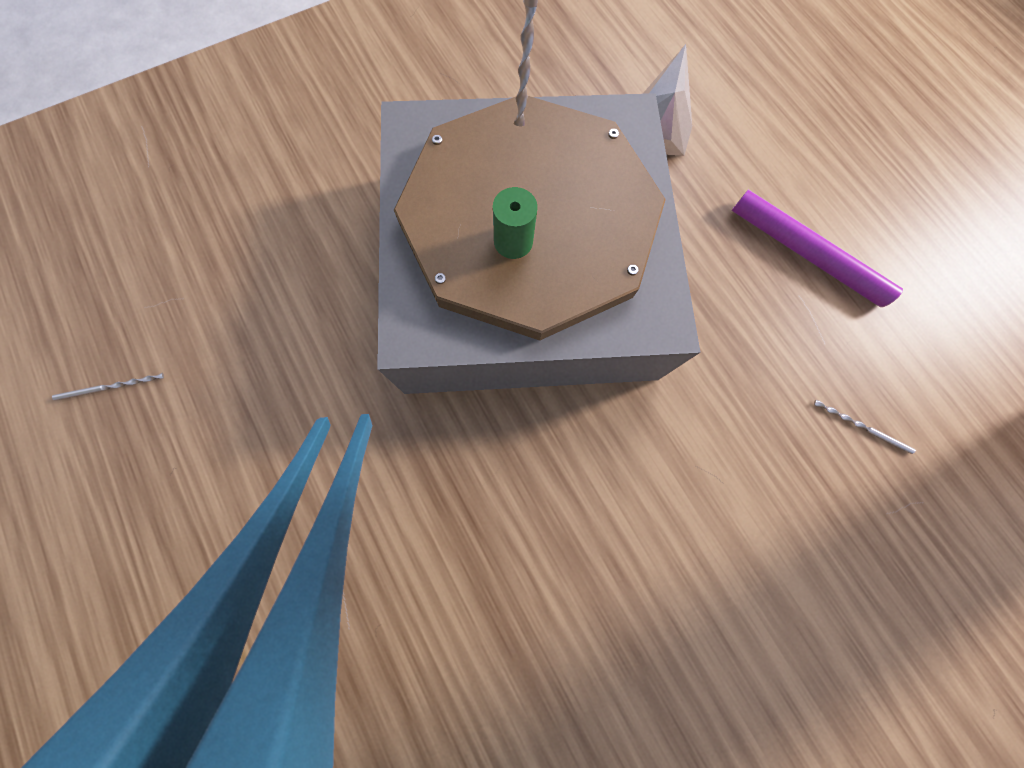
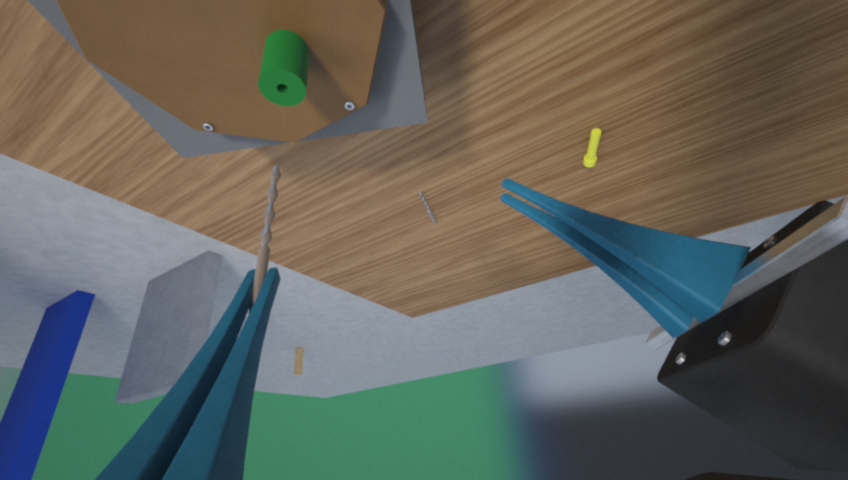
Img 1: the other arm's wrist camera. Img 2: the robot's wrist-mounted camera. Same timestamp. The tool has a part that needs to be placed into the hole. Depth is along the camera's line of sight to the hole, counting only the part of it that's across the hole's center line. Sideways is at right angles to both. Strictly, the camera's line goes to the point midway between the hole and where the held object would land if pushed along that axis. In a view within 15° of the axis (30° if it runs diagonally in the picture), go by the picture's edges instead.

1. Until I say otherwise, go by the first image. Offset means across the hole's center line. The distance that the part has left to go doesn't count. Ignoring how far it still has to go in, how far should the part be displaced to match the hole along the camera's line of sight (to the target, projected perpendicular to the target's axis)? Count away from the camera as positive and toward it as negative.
+1.9 mm
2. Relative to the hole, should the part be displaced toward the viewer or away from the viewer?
Away from the viewer
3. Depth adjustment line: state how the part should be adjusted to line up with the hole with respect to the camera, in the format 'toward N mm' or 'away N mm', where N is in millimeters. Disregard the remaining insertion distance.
away 1.9 mm
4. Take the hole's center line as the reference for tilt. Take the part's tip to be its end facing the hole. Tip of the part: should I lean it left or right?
Right.
